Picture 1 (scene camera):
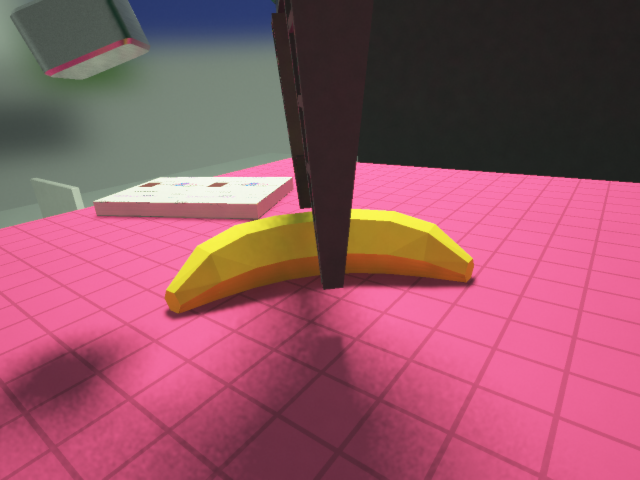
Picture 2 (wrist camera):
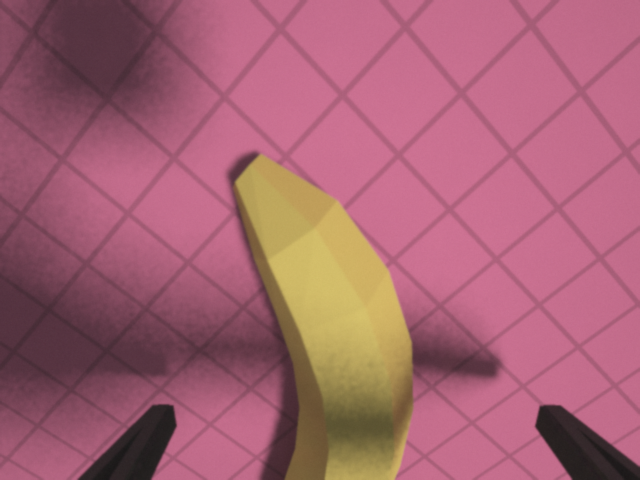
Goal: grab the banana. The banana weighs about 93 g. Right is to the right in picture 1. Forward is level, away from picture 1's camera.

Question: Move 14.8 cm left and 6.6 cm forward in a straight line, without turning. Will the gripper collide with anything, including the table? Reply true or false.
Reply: true
